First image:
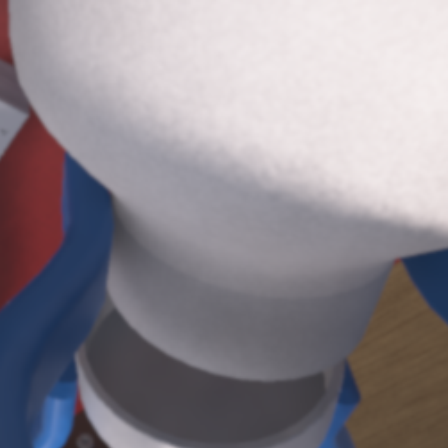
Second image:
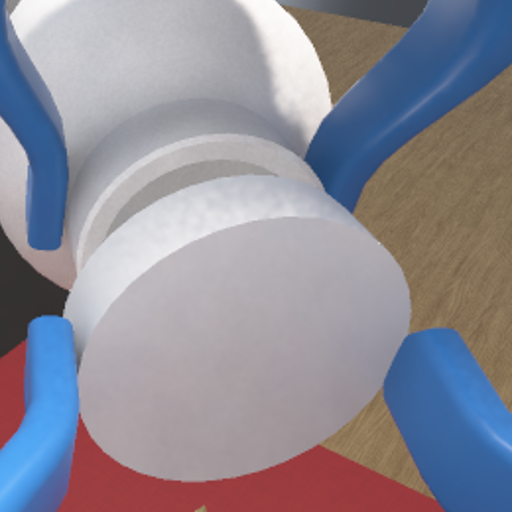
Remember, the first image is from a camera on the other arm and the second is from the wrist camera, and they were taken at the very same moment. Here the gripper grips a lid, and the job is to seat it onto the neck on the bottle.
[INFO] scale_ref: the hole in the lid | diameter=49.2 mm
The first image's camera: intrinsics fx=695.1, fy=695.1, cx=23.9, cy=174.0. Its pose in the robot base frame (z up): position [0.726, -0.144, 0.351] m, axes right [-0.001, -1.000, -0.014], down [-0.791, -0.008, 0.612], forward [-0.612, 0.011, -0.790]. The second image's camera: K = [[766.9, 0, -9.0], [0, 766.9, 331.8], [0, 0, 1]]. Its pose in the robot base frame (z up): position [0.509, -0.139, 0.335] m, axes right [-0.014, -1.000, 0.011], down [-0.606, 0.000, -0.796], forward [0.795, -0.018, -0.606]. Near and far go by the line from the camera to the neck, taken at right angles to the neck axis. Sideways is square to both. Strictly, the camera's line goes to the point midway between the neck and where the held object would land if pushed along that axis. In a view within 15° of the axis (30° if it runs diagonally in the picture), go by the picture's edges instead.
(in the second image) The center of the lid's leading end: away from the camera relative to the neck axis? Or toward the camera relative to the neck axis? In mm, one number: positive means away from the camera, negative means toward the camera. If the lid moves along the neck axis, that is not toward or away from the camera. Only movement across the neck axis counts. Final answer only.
0.5

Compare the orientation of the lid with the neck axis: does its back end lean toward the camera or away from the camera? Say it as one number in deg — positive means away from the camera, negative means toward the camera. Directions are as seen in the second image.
5.2

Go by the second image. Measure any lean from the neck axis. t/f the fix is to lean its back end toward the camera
true

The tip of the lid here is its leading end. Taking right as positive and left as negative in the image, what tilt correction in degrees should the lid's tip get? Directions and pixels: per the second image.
4.4°

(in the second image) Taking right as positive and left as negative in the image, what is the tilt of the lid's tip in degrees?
-4.4°
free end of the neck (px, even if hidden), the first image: [231, 279]
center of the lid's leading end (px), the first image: [204, 332]
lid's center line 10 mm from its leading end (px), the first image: [201, 363]
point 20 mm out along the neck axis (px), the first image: [214, 350]
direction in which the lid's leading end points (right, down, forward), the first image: [-0.11, -0.78, -0.61]
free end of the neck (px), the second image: [204, 258]
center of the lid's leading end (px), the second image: [213, 316]
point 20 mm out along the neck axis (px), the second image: [233, 318]
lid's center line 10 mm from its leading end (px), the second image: [235, 353]
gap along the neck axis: 16.8 mm
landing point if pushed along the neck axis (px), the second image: [190, 266]
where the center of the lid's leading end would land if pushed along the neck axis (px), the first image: [217, 272]

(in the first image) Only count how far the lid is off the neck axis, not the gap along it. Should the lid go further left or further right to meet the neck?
right
